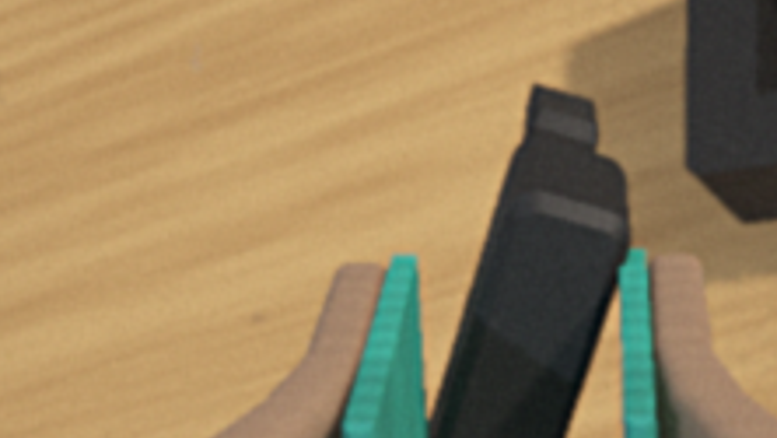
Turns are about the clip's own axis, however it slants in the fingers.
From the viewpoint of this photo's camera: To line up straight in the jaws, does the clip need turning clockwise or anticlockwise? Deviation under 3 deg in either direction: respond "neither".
anticlockwise
